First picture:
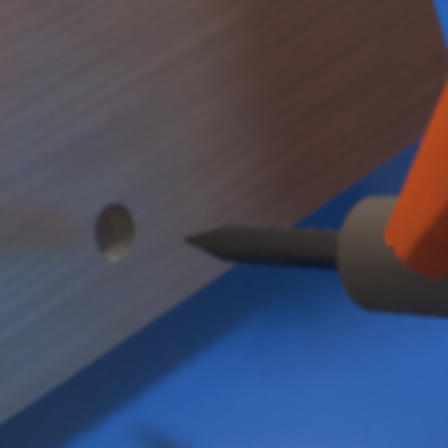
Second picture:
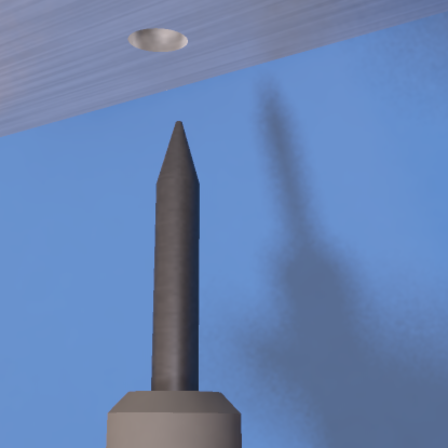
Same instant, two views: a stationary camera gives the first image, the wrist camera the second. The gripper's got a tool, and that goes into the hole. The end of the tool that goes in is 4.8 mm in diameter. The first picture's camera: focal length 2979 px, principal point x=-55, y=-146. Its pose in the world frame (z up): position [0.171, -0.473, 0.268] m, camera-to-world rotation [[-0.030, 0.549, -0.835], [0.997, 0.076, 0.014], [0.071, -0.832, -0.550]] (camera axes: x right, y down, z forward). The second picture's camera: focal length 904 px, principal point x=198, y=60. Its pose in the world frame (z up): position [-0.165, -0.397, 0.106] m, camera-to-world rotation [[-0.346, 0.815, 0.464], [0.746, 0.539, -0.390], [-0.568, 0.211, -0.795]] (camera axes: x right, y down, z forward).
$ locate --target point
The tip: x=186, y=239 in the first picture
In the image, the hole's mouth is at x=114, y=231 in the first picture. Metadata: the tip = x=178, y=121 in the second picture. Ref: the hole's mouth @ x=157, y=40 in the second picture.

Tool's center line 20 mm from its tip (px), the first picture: x=307, y=248
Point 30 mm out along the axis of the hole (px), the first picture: x=290, y=243
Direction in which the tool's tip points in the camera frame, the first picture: [-0.66, 0.04, 0.75]
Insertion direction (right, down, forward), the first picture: [-0.65, 0.05, 0.76]
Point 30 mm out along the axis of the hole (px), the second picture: x=147, y=303
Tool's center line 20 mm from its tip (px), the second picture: x=176, y=304
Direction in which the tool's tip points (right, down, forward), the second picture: [0.01, -0.93, 0.37]
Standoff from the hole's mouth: 10.0 mm
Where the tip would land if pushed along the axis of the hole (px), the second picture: x=181, y=40
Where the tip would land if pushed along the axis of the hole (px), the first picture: x=129, y=236

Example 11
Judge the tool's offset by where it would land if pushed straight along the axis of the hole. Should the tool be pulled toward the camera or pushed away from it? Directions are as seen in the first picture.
pulled

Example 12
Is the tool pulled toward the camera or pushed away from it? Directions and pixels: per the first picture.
pushed
